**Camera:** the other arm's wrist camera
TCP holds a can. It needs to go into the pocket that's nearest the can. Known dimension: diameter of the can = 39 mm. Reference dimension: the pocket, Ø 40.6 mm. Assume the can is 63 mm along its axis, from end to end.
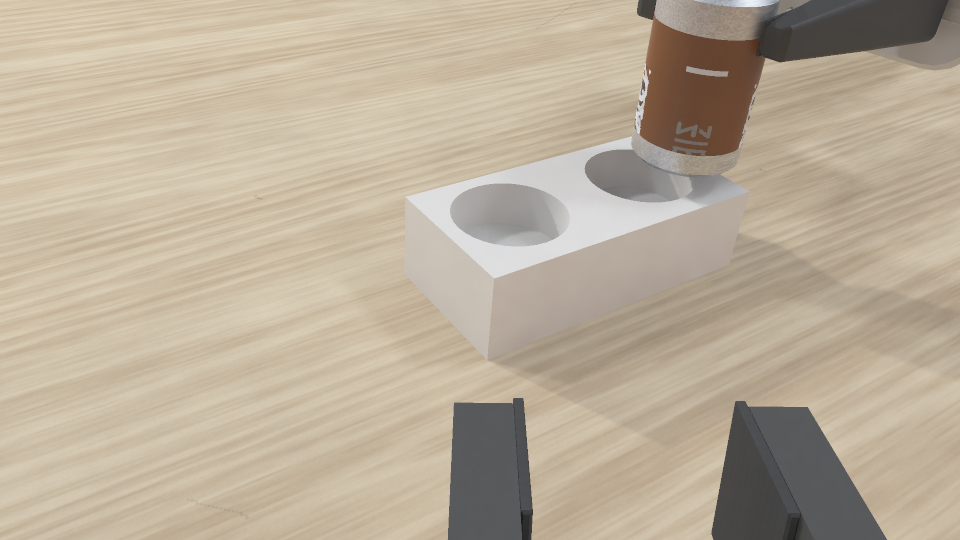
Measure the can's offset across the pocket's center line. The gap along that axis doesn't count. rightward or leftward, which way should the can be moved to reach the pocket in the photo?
leftward
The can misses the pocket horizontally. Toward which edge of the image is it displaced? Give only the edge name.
right
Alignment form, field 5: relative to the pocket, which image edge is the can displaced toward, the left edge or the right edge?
Right edge
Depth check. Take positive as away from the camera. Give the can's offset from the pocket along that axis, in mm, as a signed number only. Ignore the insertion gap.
+6
